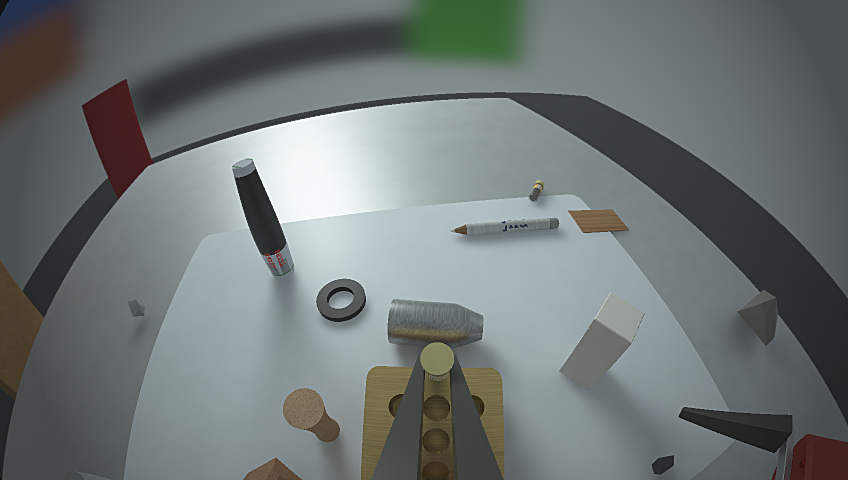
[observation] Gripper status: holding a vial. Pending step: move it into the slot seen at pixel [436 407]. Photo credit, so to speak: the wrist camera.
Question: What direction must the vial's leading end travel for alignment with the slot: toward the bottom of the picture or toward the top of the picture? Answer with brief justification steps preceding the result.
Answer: Leading end at [437, 370], slot at [436, 407]
Gap along the axis ≈ 8.2 mm
Pushed straight in, it lands at [437, 373]
Its miss has a component of 34.9 px toward the top of the picture
Scale that way ≈ 1.86 px/mm
Offset = 34.9 / 1.86 = 18.8 mm
Answer: Down

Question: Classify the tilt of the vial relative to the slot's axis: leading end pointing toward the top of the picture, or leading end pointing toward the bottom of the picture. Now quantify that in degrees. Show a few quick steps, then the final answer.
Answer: Leading end at [437, 370]
30 mm back along its center line: [437, 361]
If it were straight, that would be at [437, 358]
The difference has a component of 3.2 px toward the bottom of the picture
At about 2.36 px/mm, that's 3.2 / 2.36 = 1.4 mm
Its back end leans asin(1.4 / 30) = 3° that way, so its leading end points toward the top of the picture
Answer: 3° up
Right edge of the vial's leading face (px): [447, 370]
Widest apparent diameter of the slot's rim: 27 px
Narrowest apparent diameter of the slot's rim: 26 px
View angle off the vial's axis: 7°
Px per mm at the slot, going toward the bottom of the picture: 1.9
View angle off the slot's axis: 3°
